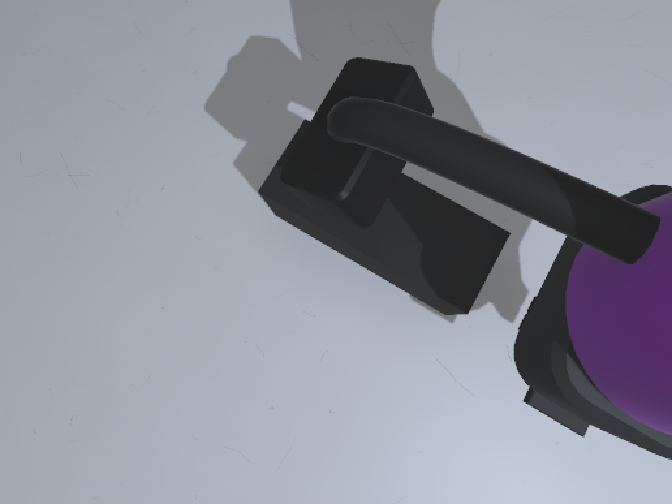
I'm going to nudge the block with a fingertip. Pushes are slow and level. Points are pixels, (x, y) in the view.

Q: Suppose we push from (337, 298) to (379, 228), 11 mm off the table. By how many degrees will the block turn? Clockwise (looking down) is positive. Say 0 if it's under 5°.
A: 0
